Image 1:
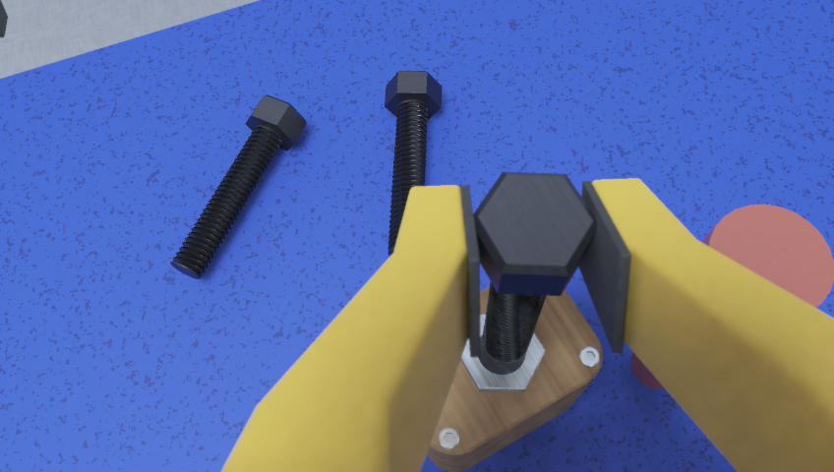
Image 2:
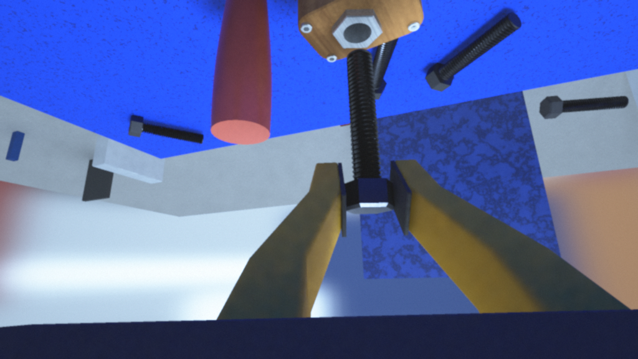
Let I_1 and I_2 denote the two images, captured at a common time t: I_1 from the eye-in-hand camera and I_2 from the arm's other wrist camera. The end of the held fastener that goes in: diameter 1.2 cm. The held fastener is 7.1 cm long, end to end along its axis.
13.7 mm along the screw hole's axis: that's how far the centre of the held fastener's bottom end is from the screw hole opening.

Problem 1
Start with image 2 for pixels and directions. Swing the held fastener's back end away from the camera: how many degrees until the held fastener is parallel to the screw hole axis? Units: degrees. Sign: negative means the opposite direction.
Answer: -1

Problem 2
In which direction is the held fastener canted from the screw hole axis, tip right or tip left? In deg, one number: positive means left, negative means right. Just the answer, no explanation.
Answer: 0

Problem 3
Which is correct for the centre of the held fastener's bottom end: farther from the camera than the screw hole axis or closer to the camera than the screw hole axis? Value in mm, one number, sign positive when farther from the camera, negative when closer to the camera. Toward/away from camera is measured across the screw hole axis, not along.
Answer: -1.1

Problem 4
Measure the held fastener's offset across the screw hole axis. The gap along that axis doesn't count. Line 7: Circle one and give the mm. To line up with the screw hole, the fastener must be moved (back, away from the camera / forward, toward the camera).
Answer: Back, away from the camera, 1.1 mm

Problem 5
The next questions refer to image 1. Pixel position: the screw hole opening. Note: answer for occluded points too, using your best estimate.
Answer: (501, 350)

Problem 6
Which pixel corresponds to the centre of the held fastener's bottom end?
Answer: (505, 340)

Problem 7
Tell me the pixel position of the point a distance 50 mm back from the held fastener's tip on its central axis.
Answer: (523, 266)

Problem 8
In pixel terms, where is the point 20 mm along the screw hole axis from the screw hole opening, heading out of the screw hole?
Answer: (506, 329)

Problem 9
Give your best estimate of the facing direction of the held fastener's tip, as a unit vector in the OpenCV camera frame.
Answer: [0.04, 0.42, 0.91]

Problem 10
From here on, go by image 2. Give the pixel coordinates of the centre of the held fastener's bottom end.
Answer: (359, 56)

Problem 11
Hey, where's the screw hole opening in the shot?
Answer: (357, 33)

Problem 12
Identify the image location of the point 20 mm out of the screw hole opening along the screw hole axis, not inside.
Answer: (359, 70)

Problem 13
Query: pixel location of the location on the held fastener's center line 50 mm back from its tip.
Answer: (365, 160)

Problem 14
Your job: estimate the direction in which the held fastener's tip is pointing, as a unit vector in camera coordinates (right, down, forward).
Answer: [-0.03, -0.96, 0.26]

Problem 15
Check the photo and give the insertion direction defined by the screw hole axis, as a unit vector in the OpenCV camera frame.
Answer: [-0.03, -0.96, 0.28]

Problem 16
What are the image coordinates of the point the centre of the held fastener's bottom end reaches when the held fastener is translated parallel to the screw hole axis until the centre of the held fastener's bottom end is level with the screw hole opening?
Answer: (357, 31)

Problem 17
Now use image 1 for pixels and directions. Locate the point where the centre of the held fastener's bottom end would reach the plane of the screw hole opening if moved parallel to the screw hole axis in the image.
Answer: (502, 354)
